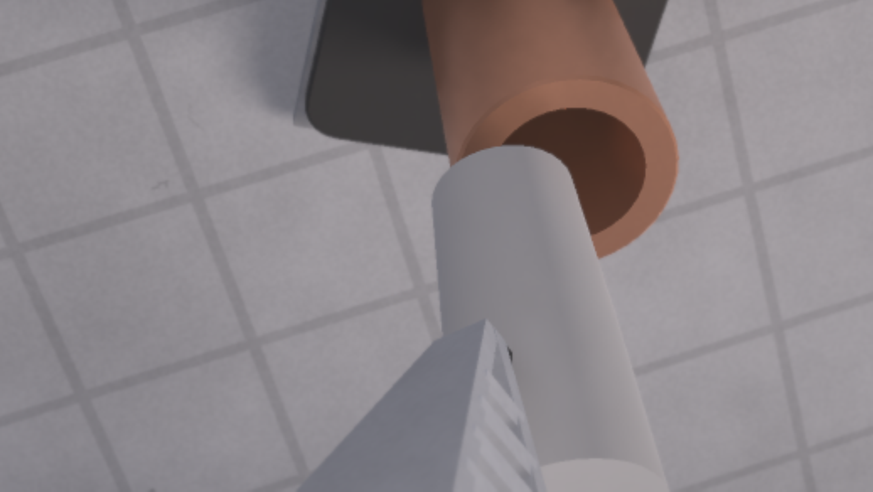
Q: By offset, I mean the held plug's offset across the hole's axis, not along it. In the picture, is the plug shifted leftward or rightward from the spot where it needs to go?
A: It's shifted leftward.
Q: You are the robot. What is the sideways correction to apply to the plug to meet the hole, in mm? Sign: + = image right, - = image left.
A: +7.7 mm
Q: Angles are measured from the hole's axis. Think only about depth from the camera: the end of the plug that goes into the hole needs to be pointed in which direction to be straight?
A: Away from the camera
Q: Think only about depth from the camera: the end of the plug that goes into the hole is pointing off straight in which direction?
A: Toward the camera
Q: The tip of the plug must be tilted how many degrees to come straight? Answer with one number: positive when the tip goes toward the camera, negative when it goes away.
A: -12°
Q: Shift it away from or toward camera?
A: Away
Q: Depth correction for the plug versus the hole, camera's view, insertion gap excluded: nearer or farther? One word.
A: farther
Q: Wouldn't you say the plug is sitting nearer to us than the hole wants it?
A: Yes
